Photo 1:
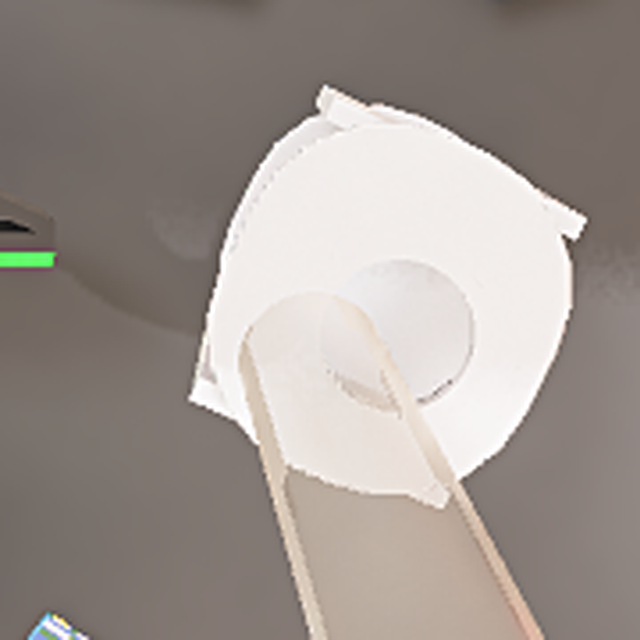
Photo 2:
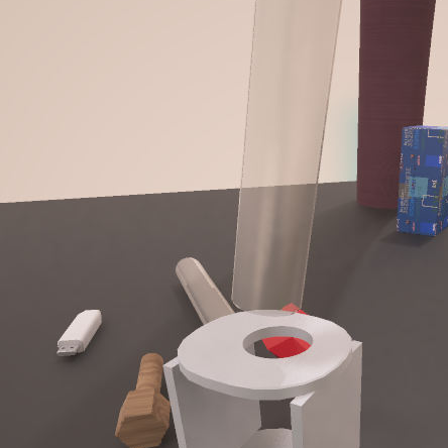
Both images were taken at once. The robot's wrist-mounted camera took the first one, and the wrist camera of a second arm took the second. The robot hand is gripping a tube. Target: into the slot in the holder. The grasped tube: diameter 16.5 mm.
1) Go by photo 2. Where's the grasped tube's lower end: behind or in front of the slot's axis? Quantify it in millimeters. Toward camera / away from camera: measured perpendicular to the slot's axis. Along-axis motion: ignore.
in front, 11.1 mm
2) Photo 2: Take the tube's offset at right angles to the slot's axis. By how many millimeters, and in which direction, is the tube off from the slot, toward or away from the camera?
11.1 mm toward the camera
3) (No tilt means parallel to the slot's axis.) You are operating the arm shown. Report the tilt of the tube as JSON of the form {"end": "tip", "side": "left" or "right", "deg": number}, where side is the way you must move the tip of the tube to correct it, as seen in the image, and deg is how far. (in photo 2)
{"end": "tip", "side": "right", "deg": 10}
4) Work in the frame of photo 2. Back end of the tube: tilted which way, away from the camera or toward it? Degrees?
Away from the camera, 5°
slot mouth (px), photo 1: (398, 335)
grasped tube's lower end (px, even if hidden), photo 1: (310, 358)
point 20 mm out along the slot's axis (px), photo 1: (412, 368)
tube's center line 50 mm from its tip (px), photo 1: (389, 555)
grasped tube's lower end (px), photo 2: (266, 305)
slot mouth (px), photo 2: (278, 341)
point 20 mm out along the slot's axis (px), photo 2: (273, 272)
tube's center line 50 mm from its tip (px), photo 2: (291, 72)
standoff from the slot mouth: 15.5 mm
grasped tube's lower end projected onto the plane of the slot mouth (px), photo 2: (270, 361)
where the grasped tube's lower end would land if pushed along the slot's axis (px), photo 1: (307, 333)
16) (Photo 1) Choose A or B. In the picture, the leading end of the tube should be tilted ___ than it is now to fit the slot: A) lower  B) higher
A
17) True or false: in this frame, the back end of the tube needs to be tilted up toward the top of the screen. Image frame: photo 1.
True
